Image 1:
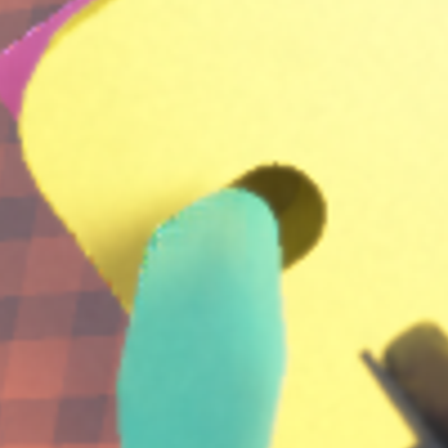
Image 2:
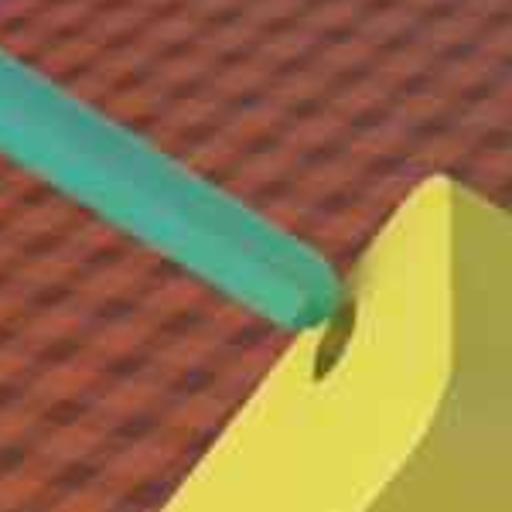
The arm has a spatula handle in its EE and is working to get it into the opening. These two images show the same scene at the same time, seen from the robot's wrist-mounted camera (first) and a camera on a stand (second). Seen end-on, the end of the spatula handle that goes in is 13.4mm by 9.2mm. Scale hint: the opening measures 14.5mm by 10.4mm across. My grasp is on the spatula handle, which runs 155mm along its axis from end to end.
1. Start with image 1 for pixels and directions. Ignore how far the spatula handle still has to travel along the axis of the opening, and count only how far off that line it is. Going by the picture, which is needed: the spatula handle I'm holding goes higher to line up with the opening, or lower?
higher
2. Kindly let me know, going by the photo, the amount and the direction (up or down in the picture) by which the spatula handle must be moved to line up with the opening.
Up, 1 mm
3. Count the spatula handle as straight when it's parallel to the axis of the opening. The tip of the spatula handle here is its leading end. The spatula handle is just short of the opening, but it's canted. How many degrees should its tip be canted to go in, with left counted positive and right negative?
+3°
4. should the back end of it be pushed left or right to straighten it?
right
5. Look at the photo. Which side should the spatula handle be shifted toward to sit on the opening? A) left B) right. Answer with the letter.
B
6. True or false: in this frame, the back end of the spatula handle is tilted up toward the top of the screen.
False
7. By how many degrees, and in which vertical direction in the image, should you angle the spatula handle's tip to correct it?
2° down
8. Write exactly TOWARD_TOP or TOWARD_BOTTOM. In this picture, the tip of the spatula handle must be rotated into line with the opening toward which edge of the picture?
TOWARD_BOTTOM
